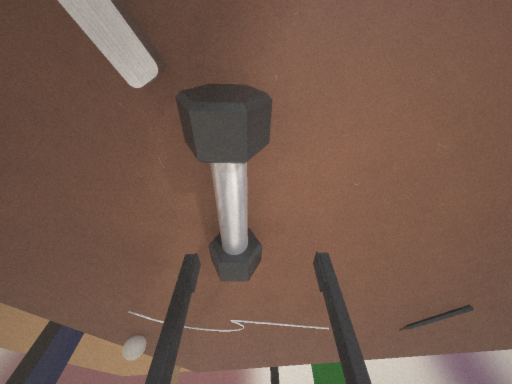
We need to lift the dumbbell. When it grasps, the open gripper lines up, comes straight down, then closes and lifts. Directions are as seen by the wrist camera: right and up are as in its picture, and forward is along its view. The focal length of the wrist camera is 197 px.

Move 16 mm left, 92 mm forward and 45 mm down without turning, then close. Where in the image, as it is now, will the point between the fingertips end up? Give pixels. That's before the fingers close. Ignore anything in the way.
(241, 271)

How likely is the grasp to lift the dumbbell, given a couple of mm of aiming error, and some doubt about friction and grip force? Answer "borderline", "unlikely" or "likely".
unlikely
